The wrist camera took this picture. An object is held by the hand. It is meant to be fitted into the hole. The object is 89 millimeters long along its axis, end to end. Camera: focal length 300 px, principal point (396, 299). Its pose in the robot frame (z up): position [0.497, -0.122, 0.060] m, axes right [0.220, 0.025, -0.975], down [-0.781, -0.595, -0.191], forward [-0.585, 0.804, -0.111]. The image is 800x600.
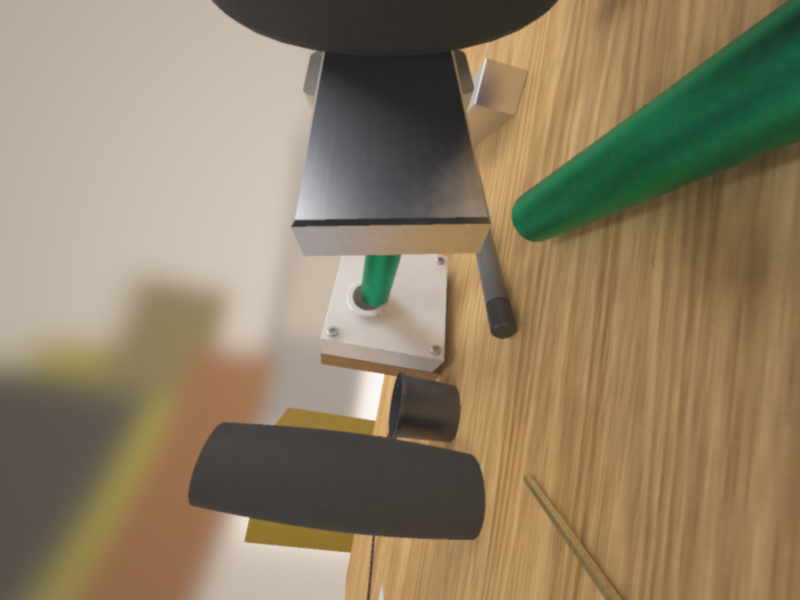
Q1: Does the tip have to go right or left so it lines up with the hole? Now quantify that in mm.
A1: Left, 3.5 mm
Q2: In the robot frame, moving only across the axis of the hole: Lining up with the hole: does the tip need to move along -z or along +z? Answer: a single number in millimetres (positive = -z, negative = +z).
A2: -3.6
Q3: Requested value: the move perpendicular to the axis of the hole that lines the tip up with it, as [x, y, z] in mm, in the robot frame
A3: [-0.9, -2.0, 3.6]
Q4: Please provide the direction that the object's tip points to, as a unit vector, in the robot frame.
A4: [-0.91, 0.42, -0.02]
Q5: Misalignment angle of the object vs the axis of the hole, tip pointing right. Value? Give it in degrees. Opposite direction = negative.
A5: 1
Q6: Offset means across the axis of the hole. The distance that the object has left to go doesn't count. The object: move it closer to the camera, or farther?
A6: Closer
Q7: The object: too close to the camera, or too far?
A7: Too far
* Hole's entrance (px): (368, 297)
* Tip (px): (375, 293)
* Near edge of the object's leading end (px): (372, 306)
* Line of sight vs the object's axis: 29°
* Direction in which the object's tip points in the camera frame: [-0.17, 0.46, 0.87]
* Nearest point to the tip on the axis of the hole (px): (368, 295)
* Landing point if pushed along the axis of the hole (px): (374, 295)
